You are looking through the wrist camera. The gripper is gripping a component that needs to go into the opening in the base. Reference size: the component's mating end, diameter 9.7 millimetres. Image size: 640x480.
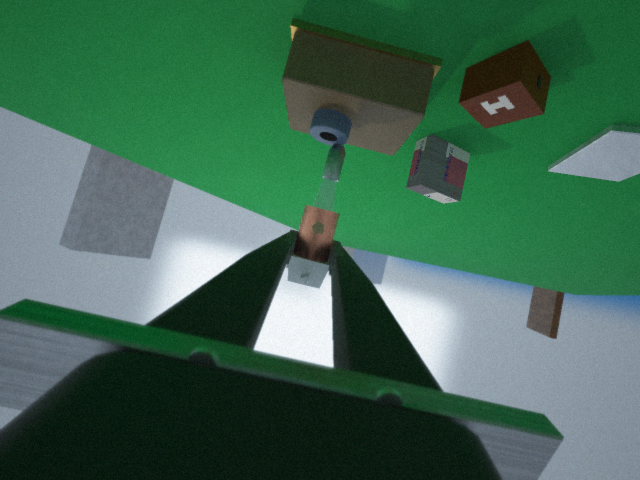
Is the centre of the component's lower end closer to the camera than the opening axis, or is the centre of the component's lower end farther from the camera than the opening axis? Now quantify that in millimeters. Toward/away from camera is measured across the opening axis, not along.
5.6 mm farther

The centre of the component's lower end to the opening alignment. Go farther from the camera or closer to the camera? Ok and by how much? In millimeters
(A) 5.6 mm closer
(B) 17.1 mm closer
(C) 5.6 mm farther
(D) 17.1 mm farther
A

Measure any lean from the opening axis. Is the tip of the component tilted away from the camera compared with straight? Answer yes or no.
no

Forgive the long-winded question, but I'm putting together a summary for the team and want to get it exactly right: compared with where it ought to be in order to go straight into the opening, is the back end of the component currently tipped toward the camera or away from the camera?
Away

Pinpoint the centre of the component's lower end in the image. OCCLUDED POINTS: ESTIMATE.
[339, 145]

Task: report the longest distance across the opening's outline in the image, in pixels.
19

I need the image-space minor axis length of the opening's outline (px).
8

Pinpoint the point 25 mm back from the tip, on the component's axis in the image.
[327, 189]

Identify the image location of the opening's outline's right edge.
[337, 139]

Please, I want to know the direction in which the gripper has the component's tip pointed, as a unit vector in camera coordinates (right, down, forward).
[0.25, -0.97, -0.08]

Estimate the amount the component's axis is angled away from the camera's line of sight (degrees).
75

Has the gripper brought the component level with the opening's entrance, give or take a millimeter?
Yes

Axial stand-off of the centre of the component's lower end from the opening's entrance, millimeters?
0.6 mm

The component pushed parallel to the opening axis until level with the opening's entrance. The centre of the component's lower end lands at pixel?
[339, 144]
